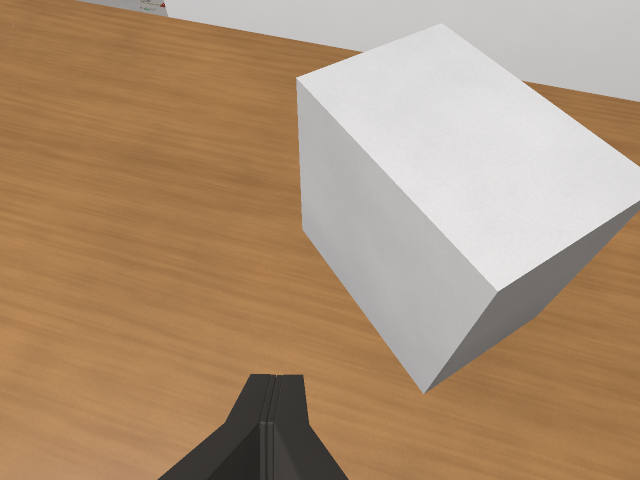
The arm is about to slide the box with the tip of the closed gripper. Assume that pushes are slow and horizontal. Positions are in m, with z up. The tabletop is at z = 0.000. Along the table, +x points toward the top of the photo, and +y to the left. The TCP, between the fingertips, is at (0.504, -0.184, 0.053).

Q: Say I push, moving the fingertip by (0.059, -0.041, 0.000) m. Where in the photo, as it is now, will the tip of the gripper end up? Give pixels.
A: (413, 220)

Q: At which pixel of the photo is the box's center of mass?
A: (432, 213)

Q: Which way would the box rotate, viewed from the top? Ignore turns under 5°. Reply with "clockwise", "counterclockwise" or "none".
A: none

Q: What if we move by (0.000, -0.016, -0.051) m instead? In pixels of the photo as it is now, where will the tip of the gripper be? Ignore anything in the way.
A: (332, 448)

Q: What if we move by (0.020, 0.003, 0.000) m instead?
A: (271, 334)

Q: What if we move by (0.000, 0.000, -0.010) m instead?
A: (279, 421)

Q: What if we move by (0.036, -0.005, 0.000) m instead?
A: (300, 283)
